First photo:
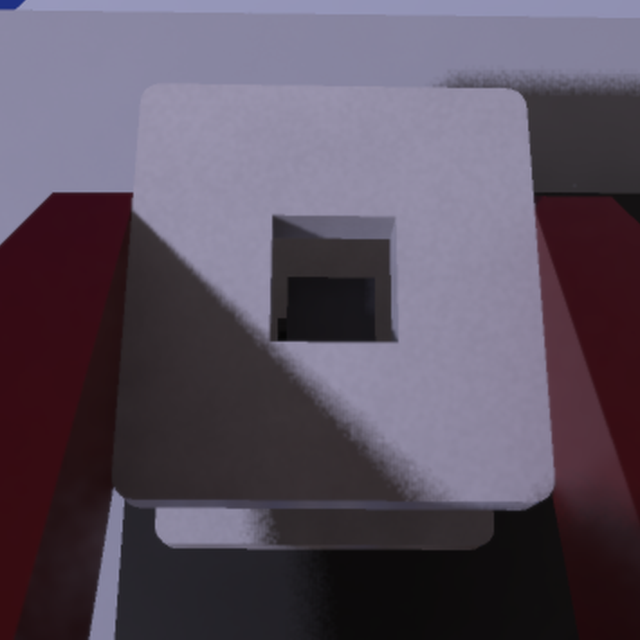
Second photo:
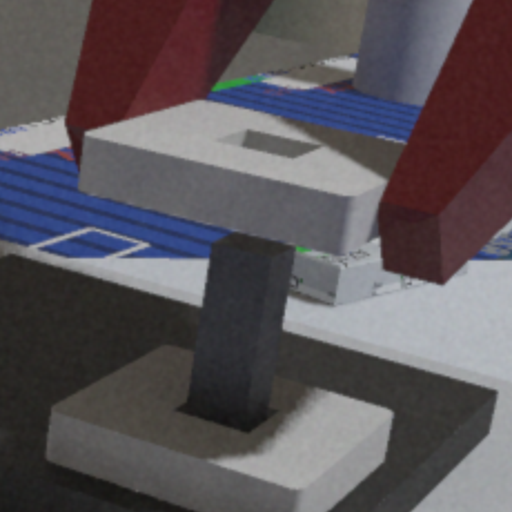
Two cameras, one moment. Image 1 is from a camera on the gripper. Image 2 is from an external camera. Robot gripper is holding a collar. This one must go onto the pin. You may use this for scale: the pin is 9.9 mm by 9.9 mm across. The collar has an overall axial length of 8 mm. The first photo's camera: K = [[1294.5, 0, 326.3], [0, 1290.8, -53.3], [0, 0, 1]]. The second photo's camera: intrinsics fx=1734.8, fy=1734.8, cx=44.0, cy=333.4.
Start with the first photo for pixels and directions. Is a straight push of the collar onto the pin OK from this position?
Yes. It's lined up and straight, so slide it straight on.
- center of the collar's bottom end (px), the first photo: [331, 297]
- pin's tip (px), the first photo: [331, 321]
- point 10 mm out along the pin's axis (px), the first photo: [333, 300]
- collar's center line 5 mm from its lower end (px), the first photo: [333, 285]
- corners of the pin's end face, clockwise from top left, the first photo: [287, 276], [374, 277], [375, 367], [286, 366]
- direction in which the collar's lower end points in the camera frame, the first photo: [-0.03, 0.48, 0.88]
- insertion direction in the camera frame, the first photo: [-0.02, 0.48, 0.88]
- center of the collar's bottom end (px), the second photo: [260, 198]
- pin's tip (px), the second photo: [254, 243]
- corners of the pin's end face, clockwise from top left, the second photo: [211, 242], [237, 230], [296, 245], [271, 258]
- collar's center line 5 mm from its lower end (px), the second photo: [265, 166]
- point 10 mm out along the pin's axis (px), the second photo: [264, 180]
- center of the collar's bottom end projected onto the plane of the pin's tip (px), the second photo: [252, 245]
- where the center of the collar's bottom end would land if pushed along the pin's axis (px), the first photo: [329, 313]
